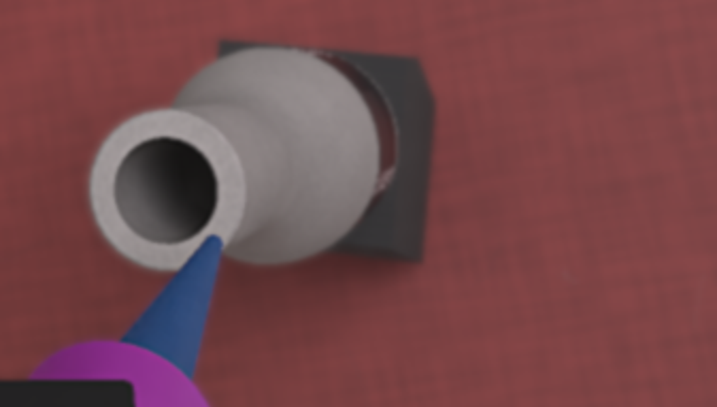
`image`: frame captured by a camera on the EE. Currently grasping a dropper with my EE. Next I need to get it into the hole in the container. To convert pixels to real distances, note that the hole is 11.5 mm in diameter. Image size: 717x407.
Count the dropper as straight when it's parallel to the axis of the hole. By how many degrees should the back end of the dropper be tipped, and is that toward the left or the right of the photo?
1.7°, toward the right.
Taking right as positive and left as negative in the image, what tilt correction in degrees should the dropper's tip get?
-1.7°
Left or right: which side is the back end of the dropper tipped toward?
Left
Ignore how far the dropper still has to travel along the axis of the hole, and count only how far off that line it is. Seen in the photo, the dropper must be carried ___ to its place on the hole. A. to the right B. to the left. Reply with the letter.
B
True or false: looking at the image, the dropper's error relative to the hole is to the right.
True
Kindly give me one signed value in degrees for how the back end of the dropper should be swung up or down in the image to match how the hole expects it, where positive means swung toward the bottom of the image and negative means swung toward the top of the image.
-17.1°
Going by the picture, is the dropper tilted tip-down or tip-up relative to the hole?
tip-up
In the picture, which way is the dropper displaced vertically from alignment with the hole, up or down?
Down
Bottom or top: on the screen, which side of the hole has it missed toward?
bottom
